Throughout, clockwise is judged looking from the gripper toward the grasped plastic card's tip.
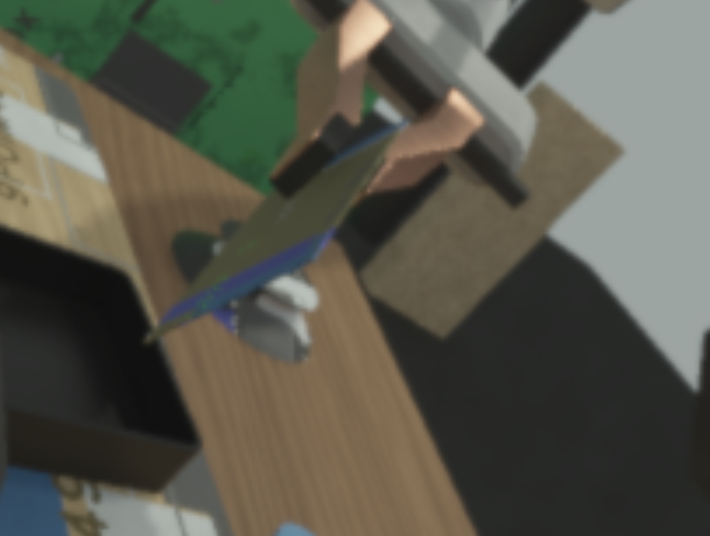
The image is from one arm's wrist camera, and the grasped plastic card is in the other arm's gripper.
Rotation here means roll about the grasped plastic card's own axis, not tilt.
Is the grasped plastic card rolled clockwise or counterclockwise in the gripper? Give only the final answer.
counterclockwise
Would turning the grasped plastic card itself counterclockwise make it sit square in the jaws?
no
